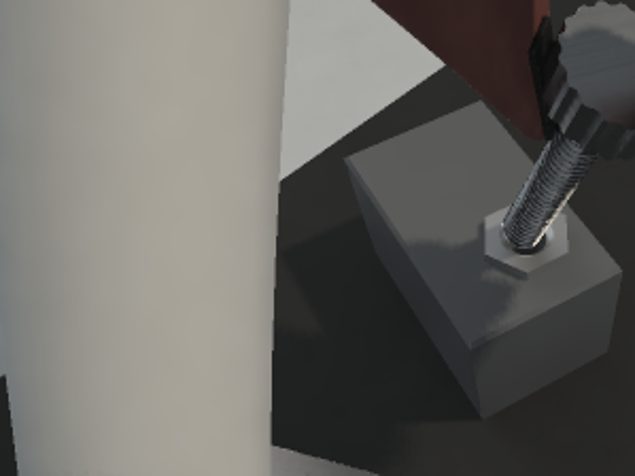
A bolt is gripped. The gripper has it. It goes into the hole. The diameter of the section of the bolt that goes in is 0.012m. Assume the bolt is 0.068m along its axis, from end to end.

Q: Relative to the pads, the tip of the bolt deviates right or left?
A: left
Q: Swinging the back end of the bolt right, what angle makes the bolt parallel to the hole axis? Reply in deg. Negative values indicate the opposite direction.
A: -19
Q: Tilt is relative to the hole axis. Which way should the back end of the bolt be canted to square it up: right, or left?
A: It should be canted left.
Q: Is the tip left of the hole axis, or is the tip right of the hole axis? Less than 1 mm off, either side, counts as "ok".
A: left
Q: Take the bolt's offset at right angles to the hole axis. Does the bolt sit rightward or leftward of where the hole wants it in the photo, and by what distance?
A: Leftward, 1.7 mm
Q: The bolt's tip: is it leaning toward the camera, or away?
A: away
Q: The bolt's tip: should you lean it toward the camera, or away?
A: toward
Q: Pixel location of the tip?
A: (520, 231)
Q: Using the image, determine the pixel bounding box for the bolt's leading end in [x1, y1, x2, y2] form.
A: [501, 213, 538, 249]
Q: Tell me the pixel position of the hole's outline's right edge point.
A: (547, 233)
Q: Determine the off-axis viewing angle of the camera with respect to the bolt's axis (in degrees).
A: 33°
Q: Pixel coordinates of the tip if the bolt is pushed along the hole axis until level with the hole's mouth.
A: (520, 236)
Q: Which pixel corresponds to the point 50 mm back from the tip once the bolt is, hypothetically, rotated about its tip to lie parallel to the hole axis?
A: (515, 77)
